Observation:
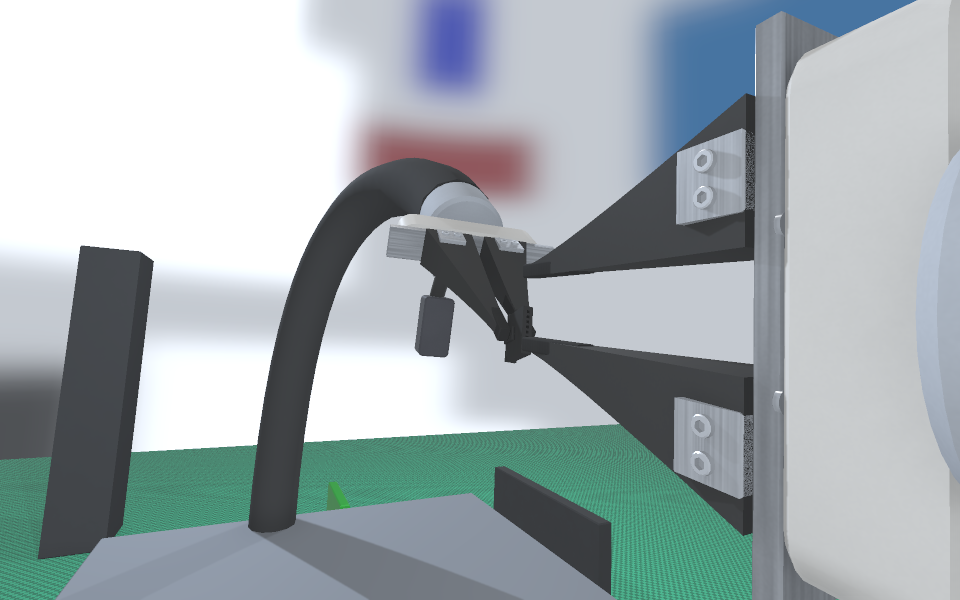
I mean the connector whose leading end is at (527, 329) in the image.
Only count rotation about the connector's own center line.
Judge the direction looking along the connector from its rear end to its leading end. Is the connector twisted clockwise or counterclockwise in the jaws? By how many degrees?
5 degrees counterclockwise
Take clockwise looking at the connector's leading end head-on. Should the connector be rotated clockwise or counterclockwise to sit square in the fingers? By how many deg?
5 degrees counterclockwise
